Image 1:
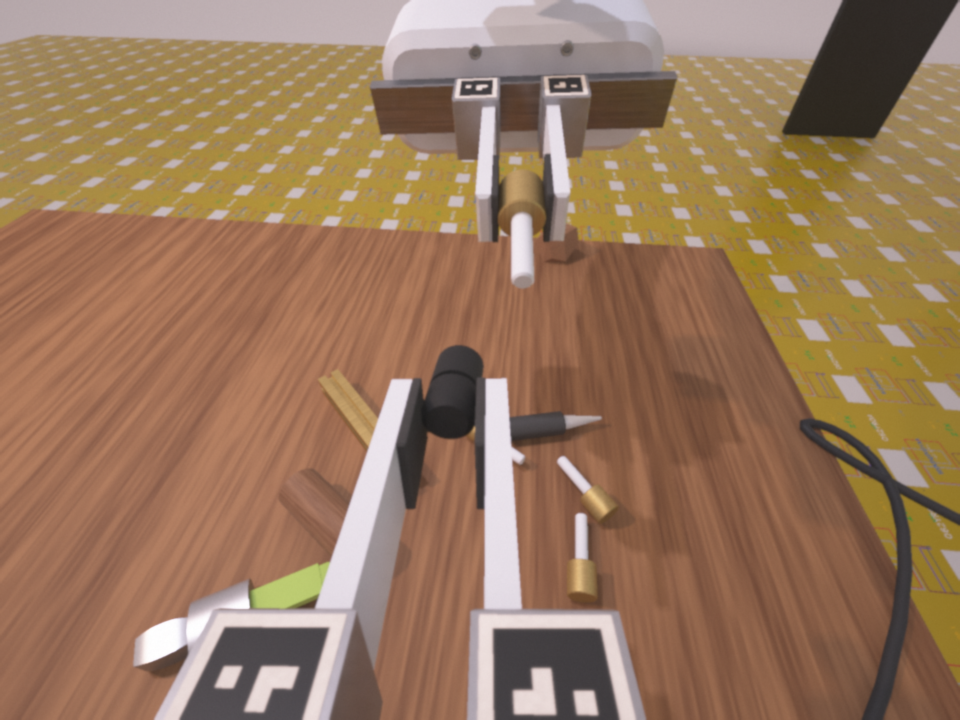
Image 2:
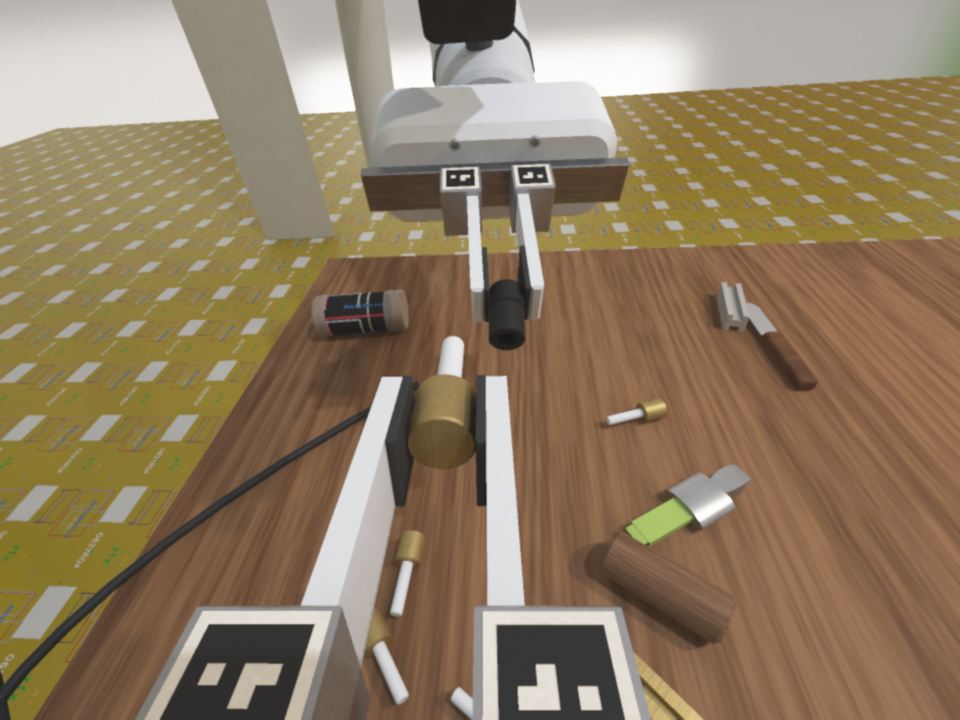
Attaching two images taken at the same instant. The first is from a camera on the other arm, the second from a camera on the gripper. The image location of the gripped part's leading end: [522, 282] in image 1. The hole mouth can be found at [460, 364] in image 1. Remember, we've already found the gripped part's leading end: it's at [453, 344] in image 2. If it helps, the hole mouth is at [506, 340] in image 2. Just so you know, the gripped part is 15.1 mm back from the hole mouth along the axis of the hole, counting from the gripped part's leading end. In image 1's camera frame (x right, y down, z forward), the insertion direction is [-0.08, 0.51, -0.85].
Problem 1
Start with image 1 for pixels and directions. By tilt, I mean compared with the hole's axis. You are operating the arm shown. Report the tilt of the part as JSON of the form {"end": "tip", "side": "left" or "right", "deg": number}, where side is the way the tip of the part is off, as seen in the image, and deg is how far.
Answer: {"end": "tip", "side": "right", "deg": 4}

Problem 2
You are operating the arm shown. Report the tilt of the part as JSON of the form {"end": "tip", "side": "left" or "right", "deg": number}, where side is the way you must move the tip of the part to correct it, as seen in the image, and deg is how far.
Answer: {"end": "tip", "side": "left", "deg": 4}

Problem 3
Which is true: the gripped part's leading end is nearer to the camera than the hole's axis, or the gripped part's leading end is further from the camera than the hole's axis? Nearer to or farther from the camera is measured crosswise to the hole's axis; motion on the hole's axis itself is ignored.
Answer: nearer

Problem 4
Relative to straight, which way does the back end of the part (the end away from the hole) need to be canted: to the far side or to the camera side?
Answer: Far side

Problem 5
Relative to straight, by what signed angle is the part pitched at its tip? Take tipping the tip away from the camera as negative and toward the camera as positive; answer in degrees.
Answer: -24°

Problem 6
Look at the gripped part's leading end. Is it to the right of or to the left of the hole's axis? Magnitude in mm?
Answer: 13 mm right

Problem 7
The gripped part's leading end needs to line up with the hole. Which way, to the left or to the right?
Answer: left

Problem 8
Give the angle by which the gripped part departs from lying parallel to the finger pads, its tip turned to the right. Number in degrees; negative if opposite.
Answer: 0
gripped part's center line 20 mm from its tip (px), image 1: [522, 233]
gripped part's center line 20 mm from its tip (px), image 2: [448, 384]
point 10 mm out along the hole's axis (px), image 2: [507, 364]
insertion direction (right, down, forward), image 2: [0.03, -0.82, 0.57]
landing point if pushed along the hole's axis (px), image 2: [456, 304]
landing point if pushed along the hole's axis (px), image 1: [522, 304]

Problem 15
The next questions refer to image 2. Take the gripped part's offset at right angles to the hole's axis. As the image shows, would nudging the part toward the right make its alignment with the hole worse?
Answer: No

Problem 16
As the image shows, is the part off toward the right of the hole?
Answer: No

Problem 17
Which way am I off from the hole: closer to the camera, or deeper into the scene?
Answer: Closer to the camera.

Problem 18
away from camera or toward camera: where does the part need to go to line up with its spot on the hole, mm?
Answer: away from camera, 17 mm
